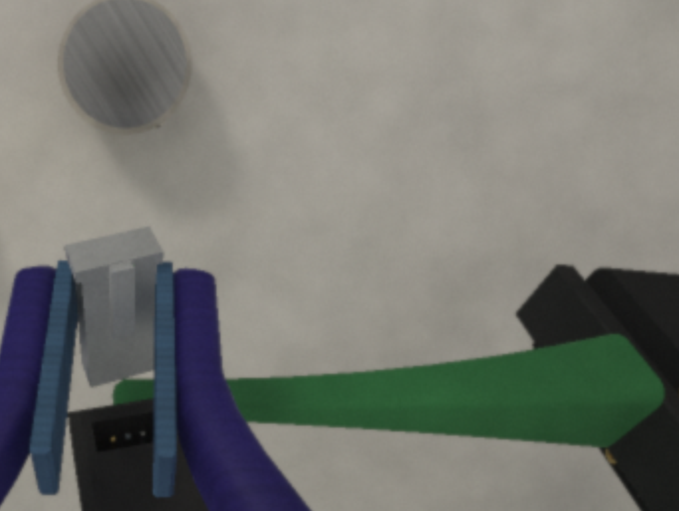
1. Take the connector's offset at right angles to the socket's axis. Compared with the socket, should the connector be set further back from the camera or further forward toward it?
Further forward
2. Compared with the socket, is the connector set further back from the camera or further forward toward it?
Further back
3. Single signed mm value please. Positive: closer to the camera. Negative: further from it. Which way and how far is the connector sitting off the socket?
-6.1
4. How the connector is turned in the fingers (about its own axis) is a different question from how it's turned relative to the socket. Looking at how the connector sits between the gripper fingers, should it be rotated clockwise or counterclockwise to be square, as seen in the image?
Clockwise
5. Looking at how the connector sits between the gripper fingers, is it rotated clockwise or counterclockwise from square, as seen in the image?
Counterclockwise
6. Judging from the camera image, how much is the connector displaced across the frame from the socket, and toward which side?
1.4 mm toward the left
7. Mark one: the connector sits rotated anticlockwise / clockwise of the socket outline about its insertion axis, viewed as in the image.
anticlockwise
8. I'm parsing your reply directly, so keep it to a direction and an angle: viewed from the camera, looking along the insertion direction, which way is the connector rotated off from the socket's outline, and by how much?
counterclockwise 8°
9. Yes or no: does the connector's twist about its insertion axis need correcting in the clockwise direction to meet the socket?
Yes
